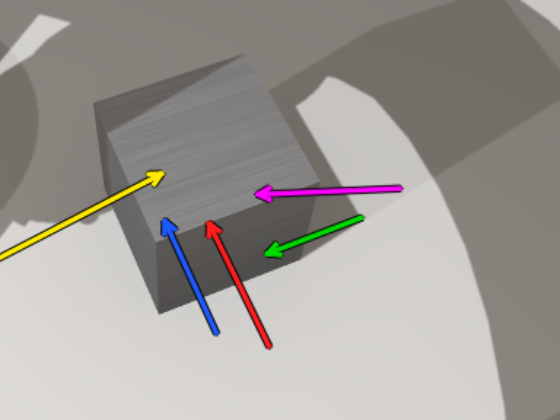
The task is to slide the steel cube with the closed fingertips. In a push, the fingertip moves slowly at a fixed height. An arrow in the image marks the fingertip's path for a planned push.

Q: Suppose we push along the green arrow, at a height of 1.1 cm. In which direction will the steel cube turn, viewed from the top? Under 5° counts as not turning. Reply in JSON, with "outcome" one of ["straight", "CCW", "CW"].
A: {"outcome": "CW"}
